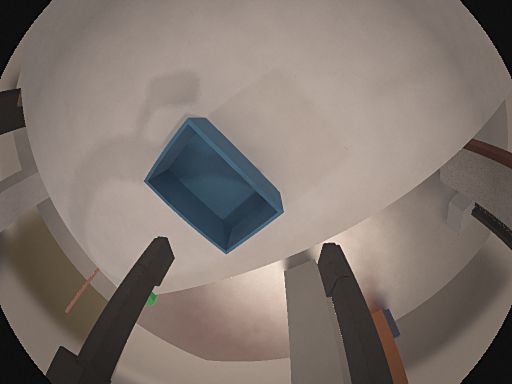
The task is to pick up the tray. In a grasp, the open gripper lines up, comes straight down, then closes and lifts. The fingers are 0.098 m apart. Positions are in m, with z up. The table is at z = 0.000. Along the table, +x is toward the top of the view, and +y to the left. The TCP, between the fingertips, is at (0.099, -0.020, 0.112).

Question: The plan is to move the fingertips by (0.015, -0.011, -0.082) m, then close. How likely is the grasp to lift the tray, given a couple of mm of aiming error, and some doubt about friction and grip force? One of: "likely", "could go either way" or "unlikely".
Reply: likely
